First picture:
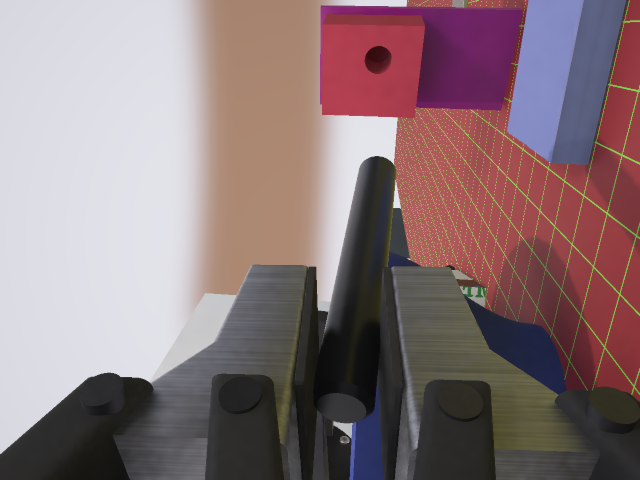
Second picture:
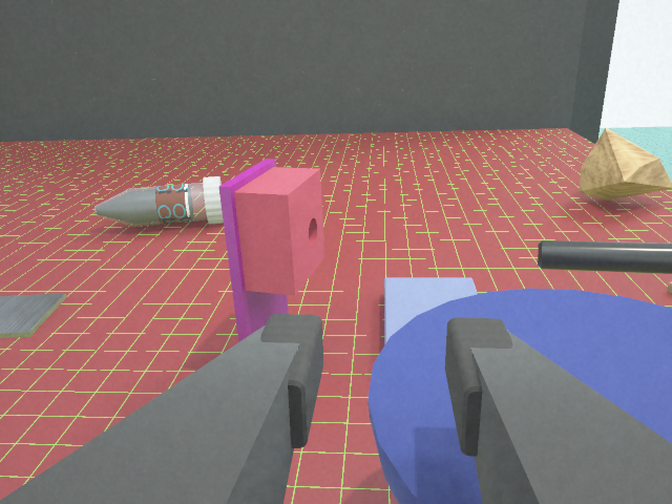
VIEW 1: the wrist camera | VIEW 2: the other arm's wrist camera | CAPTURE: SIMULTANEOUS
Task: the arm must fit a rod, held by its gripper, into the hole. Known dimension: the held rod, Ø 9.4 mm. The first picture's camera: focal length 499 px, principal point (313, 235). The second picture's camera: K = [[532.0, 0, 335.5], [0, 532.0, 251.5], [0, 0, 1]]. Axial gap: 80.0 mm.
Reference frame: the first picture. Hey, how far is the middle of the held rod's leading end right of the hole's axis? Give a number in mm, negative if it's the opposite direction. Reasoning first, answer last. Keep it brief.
Tip at (377, 170), hole at (378, 60)
Gap along the axis ≈ 80.0 mm
Pushed straight in, it lands at (377, 76)
Its miss has a component of 1.3 px left
Scale that way ≈ 2.65 px/mm
Offset = 1.3 / 2.65 = 0.5 mm
Final answer: -0.5
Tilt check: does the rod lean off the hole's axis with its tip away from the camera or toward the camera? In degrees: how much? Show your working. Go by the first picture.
Tip at (377, 170)
50 mm back along its center line: (356, 312)
If it were straight, that would be at (378, 303)
The difference has a component of 10.0 px away from the camera
At about 4.36 px/mm, that's 10.0 / 4.36 = 2.3 mm
Its tail end leans asin(2.3 / 50) = 3° that way, so its tip points toward the camera
Final answer: toward, 3°
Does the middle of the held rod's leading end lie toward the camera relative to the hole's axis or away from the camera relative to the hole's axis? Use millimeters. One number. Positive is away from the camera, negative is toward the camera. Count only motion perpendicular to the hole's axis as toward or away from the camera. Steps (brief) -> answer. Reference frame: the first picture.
The first picture: tip at (377, 170), hole at (378, 60)
The second picture: tip at (537, 254), hole at (313, 231)
Let g be the gap along the axis, d the offset away from the first picture's camera, and s the offset to the right in the first picture
s ≈ -0.5 mm
In the first picture it looks 26.3 mm out along the axis: 0.25 g + 0.97 d = 26.3
In the second picture it looks 74.0 mm out along the axis: 0.95 g - 0.29 d + 0.14 s = 74.0
Solving: g = 80.0 mm, d = 6.5 mm
Final answer: 6.5
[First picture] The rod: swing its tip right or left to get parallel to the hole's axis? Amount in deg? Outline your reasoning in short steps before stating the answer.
Tip at (377, 170)
50 mm back along its center line: (356, 312)
If it were straight, that would be at (378, 303)
The difference has a component of 22.6 px left
At about 5.85 px/mm, that's 22.6 / 5.85 = 3.9 mm
Its tail end leans asin(3.9 / 50) = 4° that way, so its tip points right
Final answer: left, 4°
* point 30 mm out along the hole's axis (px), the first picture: (378, 84)
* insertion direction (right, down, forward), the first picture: [0.10, -0.56, 0.82]
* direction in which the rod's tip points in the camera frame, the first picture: [0.18, -0.59, 0.78]
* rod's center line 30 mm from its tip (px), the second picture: (642, 257)
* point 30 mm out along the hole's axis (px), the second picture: (391, 237)
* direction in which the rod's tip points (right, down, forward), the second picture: [-0.94, -0.03, 0.35]
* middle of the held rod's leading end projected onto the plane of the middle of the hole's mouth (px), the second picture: (307, 237)
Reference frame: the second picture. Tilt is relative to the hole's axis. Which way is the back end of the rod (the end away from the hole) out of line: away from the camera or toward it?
Toward it
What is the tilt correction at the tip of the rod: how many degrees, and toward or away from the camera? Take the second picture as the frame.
4° toward the camera
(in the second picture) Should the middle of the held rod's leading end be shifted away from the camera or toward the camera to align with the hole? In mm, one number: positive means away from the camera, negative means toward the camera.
5.8
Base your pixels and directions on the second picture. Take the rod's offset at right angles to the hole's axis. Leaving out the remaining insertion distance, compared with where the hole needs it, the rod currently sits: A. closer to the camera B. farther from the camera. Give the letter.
A
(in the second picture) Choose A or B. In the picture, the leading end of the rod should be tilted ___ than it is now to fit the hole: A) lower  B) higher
B
